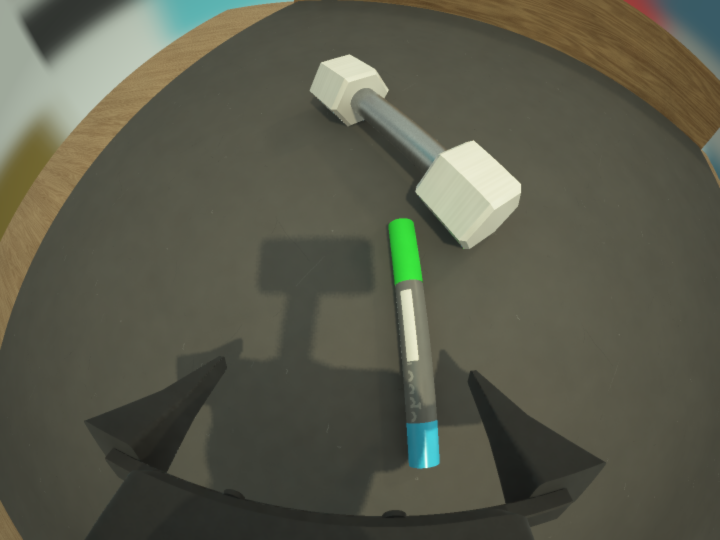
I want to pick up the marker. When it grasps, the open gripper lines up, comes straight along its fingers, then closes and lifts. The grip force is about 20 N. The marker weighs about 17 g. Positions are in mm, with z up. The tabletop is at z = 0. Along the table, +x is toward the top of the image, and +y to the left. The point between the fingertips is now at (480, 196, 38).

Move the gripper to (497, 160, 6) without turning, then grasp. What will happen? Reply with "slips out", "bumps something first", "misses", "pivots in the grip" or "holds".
holds
